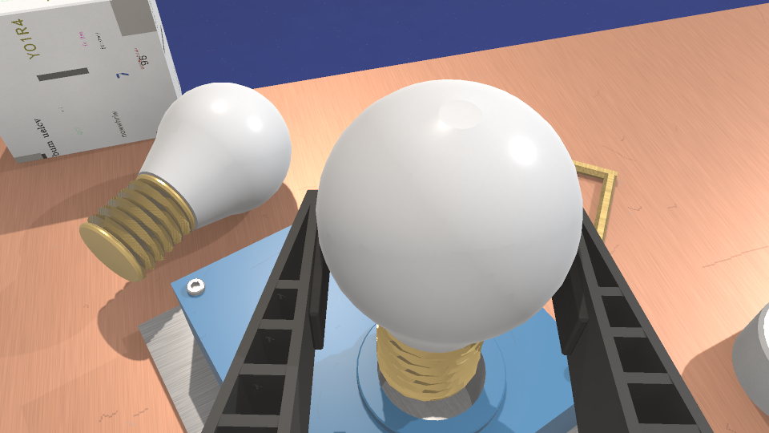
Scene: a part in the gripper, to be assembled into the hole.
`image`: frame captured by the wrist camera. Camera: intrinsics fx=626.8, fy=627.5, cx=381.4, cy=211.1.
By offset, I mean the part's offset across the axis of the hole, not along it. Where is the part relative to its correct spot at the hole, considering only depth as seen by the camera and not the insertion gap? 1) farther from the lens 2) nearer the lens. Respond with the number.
1

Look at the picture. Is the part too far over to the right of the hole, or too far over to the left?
left

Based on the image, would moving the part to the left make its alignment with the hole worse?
Yes
